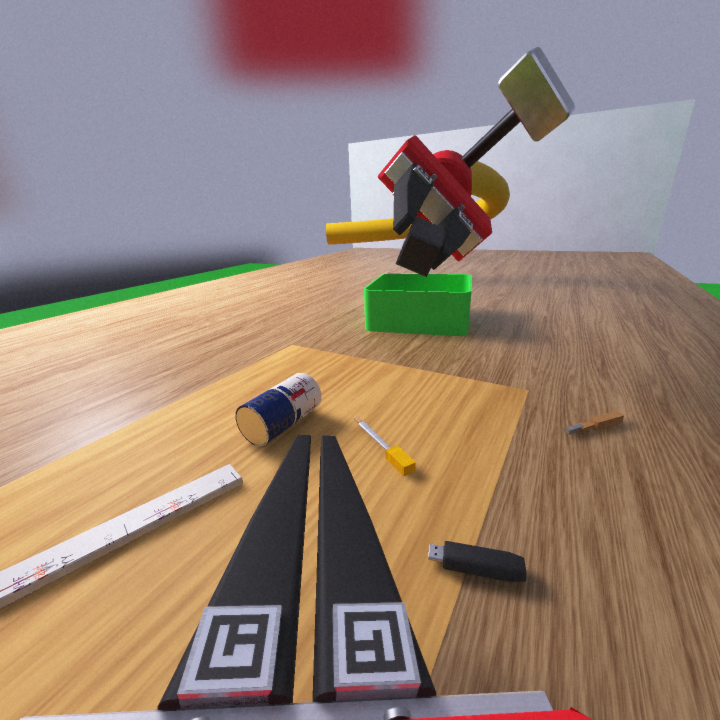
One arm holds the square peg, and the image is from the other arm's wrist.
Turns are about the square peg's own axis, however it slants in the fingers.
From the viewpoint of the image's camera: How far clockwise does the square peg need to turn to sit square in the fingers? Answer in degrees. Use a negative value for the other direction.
21
